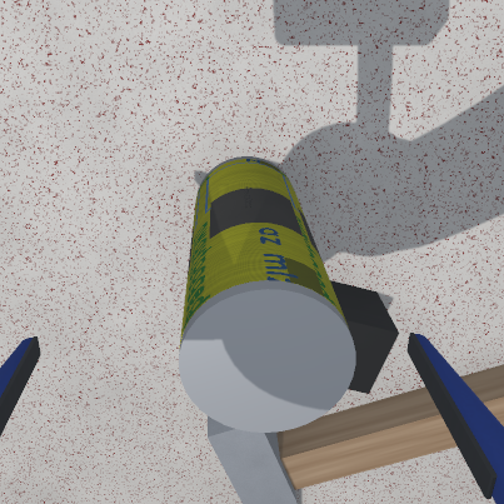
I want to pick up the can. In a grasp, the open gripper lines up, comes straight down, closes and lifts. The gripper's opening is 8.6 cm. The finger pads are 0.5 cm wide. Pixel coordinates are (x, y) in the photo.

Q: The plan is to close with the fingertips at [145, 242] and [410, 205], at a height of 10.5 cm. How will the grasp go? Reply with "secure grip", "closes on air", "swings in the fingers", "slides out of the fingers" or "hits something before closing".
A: closes on air
